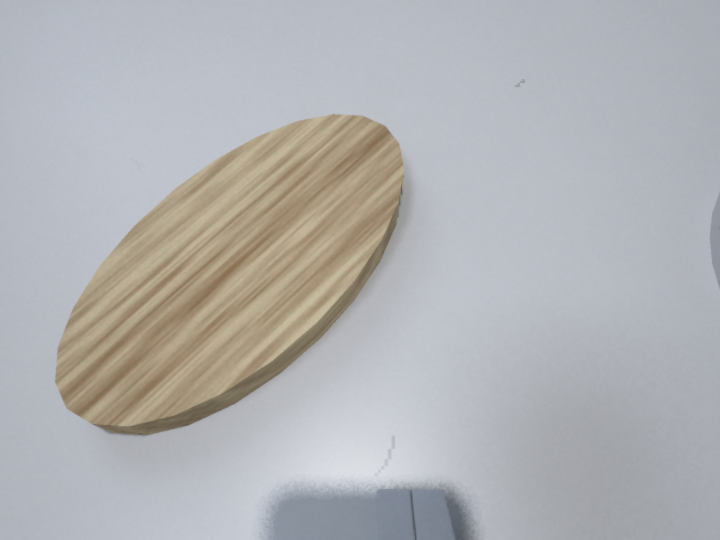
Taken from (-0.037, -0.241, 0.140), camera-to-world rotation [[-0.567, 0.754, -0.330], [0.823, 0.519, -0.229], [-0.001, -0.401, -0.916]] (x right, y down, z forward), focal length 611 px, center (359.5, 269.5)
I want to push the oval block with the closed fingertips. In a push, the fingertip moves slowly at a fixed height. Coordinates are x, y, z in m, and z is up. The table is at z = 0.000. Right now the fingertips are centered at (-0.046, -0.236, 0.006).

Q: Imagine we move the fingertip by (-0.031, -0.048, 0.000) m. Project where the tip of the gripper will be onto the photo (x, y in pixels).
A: (310, 273)

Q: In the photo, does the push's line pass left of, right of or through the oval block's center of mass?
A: Right of it

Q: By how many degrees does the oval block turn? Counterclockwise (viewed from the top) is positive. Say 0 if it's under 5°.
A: 18

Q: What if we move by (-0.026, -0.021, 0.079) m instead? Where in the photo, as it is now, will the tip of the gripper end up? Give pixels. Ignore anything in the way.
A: (427, 151)
